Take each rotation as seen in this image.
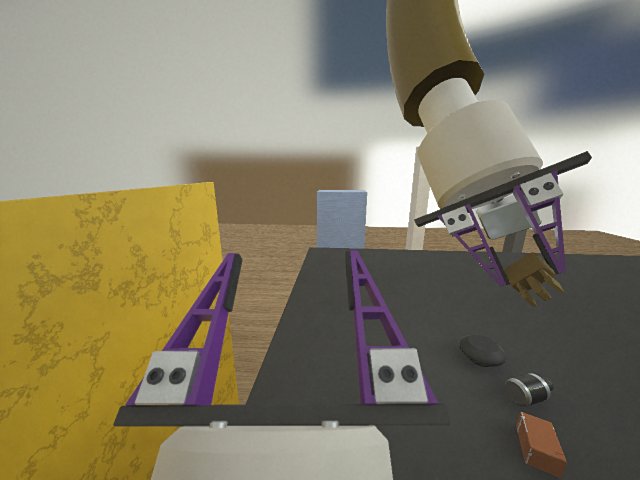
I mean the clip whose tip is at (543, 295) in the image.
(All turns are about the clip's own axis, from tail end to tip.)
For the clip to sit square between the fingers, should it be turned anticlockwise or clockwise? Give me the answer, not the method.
Clockwise
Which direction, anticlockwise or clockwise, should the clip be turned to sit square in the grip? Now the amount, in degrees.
Clockwise, 24°
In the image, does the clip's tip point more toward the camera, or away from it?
Toward
